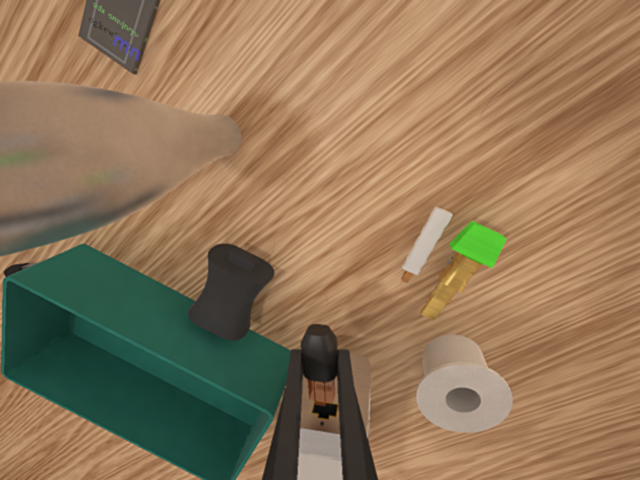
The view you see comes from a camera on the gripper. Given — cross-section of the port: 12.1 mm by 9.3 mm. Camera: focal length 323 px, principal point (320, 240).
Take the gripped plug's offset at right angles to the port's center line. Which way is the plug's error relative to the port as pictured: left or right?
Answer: Left
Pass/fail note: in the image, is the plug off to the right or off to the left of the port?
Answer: Off to the left
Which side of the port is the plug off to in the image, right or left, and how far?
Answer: Left, 1.2 mm
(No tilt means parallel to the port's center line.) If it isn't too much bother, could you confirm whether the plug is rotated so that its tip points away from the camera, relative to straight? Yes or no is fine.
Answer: No
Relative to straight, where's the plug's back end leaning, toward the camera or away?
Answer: It's leaning away from the camera.
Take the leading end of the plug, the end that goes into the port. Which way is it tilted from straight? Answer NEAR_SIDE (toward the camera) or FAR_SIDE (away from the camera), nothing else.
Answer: NEAR_SIDE
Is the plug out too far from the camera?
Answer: No
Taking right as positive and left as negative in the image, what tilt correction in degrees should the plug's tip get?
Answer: -2°
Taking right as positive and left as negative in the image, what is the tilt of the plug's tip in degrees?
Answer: 2°
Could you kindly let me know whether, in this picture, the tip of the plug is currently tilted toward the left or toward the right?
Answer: The tip is tilted toward the right.
